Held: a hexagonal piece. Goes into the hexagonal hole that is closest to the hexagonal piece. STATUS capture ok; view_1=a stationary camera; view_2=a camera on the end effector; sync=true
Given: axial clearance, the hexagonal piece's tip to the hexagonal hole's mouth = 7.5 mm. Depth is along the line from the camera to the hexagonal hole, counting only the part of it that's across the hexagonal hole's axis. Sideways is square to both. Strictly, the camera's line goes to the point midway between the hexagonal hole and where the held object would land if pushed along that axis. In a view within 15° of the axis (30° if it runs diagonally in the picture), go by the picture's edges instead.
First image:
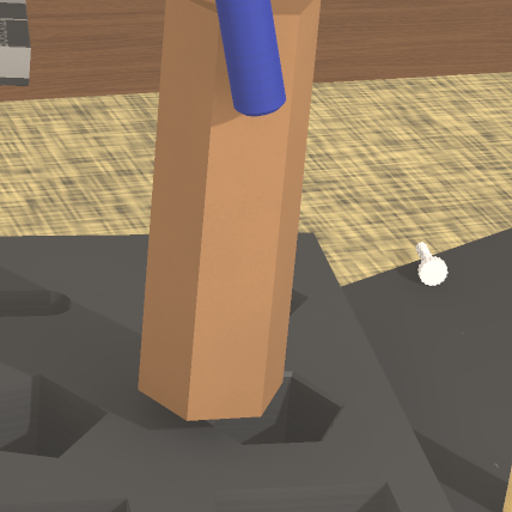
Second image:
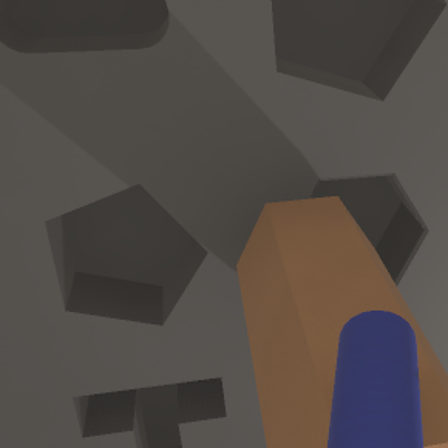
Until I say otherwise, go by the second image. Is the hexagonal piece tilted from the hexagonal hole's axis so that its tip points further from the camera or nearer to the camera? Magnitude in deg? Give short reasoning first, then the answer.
Tip at (306, 257)
30 mm back along its center line: (325, 306)
If it were straight, that would be at (326, 305)
The difference has a component of 0.2 px further from the camera
At about 3.72 px/mm, that's 0.2 / 3.72 = 0.1 mm
Its back end leans asin(0.1 / 30) = 0° that way
So: 0°
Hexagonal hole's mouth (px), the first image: (268, 406)
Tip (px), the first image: (211, 385)
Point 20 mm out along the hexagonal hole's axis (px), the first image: (275, 339)
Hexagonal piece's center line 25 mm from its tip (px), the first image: (218, 299)
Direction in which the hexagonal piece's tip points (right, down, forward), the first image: [-0.12, 0.92, 0.36]
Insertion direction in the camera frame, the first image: [-0.13, 0.93, 0.36]
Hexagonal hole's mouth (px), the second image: (358, 237)
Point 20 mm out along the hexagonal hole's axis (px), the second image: (374, 265)
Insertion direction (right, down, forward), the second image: [-0.25, -0.46, 0.85]
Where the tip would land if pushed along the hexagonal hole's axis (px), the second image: (302, 246)
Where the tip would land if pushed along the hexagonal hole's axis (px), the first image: (208, 411)
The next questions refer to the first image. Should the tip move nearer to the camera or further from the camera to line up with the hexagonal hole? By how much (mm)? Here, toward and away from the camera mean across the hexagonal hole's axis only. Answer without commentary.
Further, 4.8 mm
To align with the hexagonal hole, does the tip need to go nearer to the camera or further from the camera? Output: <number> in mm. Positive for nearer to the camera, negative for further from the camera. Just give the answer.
-4.8
